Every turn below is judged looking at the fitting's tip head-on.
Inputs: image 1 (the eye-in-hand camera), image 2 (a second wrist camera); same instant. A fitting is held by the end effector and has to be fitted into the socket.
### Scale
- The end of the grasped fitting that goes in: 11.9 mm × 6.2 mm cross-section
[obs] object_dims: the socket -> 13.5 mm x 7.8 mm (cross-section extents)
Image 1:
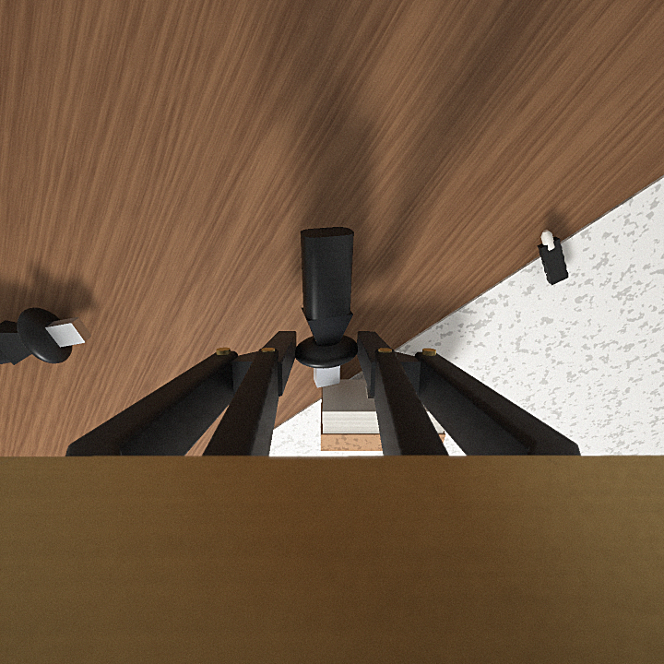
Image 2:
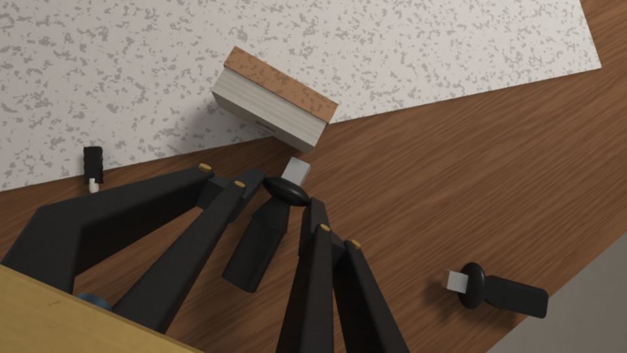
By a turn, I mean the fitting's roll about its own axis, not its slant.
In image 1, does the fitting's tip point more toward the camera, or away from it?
Away

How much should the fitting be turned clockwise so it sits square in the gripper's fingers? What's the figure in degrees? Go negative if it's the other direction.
-17

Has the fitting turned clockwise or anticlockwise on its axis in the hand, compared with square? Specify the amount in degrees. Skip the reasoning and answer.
17° clockwise
